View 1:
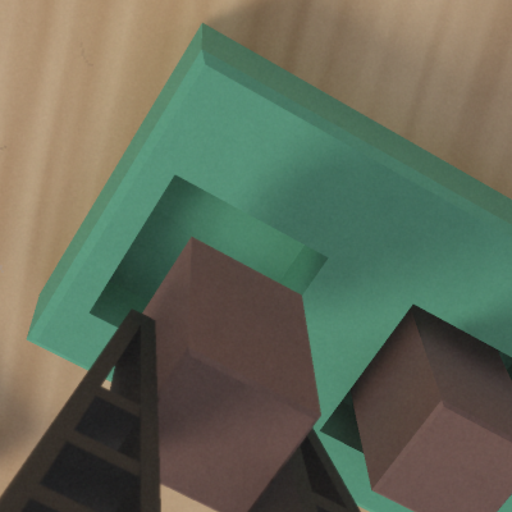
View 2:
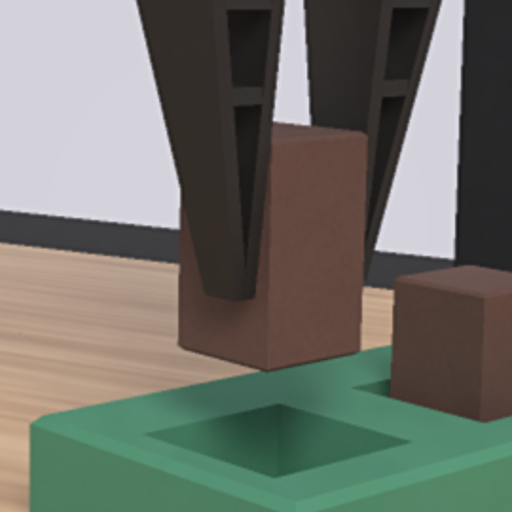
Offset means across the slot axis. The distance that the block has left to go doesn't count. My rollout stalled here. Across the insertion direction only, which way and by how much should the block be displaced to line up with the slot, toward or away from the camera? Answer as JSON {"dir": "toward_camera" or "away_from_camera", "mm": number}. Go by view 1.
{"dir": "away_from_camera", "mm": 1.5}

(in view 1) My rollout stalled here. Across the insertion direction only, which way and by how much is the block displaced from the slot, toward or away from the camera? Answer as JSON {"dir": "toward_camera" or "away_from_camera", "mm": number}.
{"dir": "toward_camera", "mm": 1.5}

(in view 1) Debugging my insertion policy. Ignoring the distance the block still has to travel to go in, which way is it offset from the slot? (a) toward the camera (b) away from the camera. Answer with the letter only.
a

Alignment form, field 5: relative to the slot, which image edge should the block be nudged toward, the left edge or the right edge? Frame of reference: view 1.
Left edge
